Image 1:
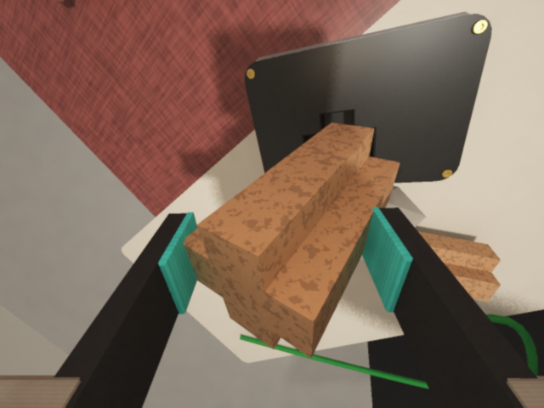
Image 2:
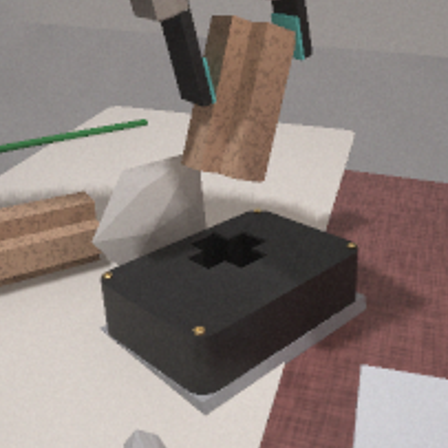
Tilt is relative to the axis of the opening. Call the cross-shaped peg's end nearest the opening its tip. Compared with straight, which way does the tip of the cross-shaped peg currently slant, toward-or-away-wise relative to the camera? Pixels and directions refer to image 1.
Toward the camera
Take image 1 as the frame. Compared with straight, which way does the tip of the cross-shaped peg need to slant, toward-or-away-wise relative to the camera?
Away from the camera
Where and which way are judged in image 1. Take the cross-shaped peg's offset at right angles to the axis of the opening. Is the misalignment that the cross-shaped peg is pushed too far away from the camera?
No
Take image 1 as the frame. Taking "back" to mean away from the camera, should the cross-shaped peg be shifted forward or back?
back
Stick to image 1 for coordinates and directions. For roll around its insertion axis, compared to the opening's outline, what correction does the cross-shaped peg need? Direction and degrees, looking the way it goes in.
Counterclockwise 8°
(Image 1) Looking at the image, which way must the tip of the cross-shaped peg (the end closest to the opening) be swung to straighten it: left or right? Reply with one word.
left
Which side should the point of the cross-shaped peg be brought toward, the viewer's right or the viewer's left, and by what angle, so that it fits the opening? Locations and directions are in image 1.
The viewer's left, 21°
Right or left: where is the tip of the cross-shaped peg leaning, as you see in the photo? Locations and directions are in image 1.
right
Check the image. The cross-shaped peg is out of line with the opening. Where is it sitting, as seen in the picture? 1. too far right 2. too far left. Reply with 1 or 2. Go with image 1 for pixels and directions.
1
